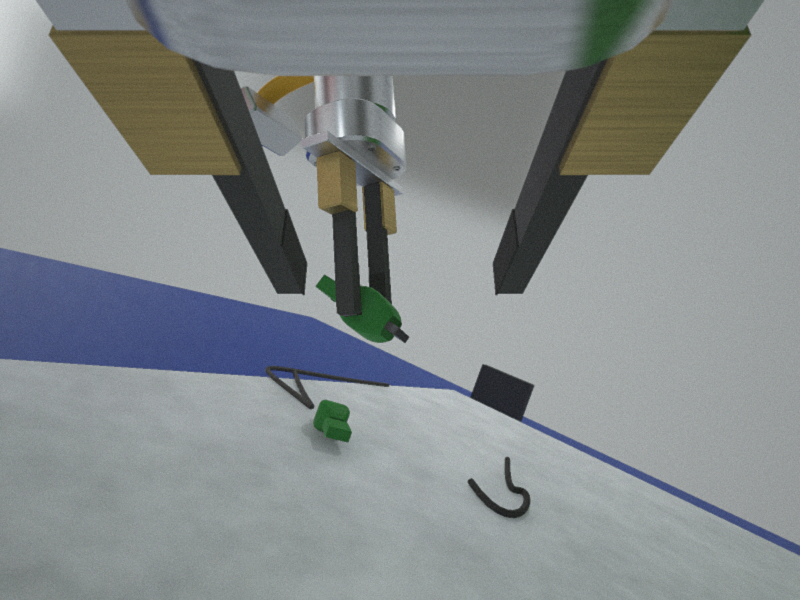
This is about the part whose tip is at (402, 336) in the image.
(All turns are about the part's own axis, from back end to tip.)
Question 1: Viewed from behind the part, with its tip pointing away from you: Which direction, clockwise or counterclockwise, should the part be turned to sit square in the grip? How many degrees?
clockwise, 15°
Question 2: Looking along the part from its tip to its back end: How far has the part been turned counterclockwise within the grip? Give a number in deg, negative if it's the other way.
-15
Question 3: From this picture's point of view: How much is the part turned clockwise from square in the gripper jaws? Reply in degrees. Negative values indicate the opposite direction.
15
